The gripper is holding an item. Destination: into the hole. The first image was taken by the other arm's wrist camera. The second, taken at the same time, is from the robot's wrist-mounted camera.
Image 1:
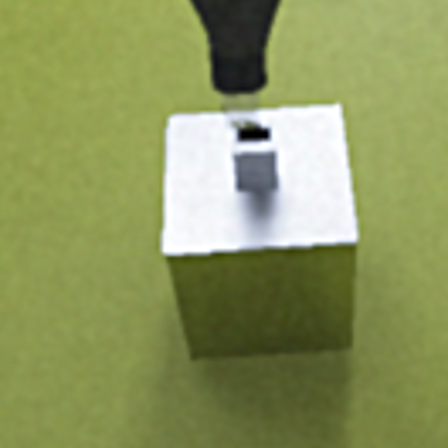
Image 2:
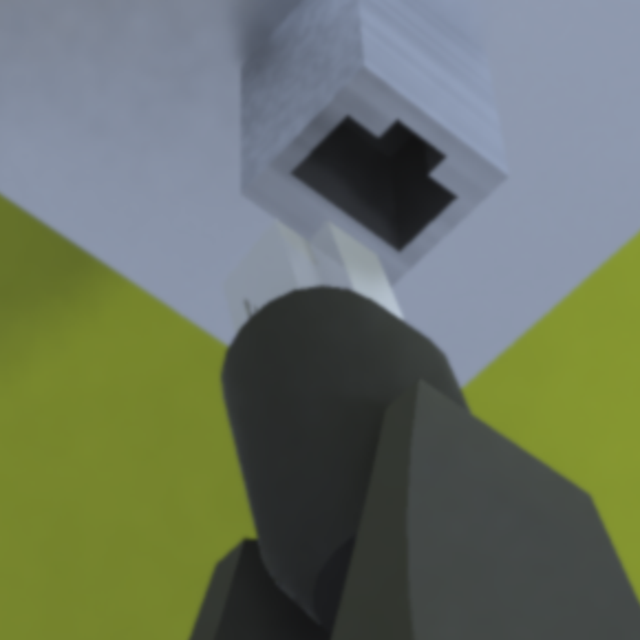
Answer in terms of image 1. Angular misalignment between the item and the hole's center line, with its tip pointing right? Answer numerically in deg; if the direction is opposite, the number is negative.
-1
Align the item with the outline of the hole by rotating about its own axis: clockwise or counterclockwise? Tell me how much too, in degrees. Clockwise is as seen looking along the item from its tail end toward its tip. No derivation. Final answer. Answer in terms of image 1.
0°
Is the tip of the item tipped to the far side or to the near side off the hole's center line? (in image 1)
Near side
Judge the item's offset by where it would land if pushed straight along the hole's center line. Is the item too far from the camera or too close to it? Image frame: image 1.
Too close to the camera, by 5.2 mm.
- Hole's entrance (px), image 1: [253, 135]
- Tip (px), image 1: [242, 122]
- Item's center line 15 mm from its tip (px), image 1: [239, 84]
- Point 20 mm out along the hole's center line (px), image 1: [250, 92]
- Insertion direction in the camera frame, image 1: [-0.03, 0.68, 0.73]
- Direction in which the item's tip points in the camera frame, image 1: [-0.02, 0.81, 0.59]
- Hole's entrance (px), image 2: [374, 185]
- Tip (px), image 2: [306, 289]
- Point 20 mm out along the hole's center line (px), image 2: [387, 330]
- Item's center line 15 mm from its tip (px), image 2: [338, 383]
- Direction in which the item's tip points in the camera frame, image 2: [-0.11, -0.54, 0.83]
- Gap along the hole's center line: 11.7 mm
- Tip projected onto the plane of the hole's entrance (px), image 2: [302, 207]
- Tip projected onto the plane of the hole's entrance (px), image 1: [244, 147]
